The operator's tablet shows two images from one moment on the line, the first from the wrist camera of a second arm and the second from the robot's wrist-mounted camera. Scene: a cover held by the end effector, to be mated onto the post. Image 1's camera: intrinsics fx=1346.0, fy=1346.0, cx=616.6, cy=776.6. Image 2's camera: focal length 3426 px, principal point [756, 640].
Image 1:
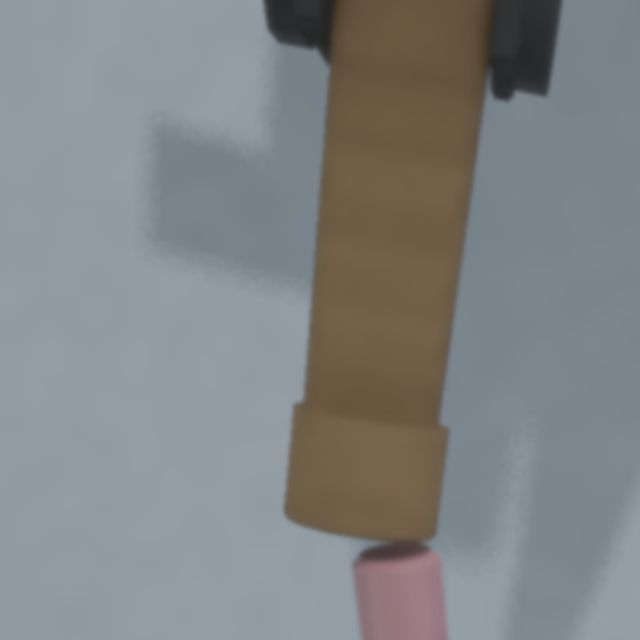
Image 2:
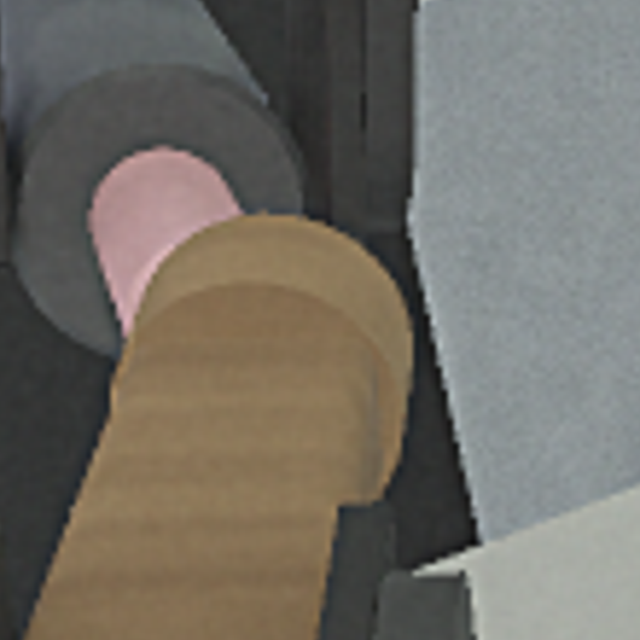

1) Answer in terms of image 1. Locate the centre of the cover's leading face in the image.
[360, 527]

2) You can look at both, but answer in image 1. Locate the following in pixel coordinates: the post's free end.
[395, 552]

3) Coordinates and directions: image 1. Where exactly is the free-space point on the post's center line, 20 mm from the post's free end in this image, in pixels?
[365, 281]

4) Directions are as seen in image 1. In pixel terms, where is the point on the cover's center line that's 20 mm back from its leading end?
[390, 256]

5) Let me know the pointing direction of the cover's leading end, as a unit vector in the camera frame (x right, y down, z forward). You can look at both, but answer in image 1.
[-0.17, 0.94, 0.30]

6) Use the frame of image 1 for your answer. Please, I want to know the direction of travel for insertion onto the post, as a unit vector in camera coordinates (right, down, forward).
[0.03, 0.90, 0.44]

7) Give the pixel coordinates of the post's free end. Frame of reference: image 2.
[208, 322]

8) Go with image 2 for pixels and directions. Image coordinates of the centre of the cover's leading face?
[274, 342]

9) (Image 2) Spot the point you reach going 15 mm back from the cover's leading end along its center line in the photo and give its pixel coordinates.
[241, 484]

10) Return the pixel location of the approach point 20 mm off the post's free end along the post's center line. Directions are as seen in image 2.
[261, 444]

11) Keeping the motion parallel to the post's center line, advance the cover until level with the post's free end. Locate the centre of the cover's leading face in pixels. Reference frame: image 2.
[269, 332]

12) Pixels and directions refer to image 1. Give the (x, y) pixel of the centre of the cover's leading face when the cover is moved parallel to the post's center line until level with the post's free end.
[363, 551]

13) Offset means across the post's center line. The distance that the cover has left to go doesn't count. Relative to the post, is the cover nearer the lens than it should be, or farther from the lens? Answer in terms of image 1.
Farther

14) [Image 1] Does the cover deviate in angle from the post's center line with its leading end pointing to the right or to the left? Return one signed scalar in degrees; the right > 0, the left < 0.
-13

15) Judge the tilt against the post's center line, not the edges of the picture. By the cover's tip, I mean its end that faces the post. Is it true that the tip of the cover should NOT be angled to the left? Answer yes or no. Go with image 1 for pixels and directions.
yes

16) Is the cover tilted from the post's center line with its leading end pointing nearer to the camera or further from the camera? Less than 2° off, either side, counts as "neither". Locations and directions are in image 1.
nearer

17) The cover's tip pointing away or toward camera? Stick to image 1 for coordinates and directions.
toward

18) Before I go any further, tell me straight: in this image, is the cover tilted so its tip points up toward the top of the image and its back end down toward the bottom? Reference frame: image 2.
Yes

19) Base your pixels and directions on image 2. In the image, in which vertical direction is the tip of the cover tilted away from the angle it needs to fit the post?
Up
